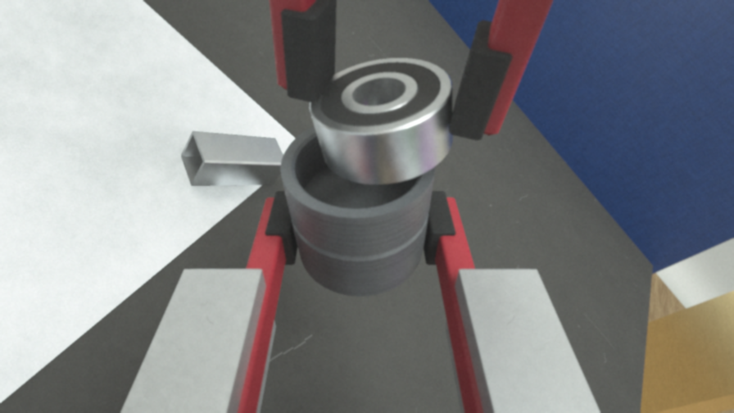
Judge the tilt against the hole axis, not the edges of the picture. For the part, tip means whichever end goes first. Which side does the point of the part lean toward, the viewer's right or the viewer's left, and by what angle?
The viewer's right, 9°
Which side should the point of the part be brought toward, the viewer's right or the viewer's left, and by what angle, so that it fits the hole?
The viewer's left, 9°
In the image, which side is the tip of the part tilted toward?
Right
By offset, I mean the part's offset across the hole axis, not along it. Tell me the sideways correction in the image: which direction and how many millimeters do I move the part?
Left, 6.8 mm
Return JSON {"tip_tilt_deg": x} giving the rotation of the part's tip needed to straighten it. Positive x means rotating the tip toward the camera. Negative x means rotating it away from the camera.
{"tip_tilt_deg": -2}
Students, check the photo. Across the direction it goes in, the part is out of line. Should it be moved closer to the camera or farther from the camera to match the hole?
Closer
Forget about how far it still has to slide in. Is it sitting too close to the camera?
No
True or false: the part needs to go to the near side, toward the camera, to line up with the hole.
True
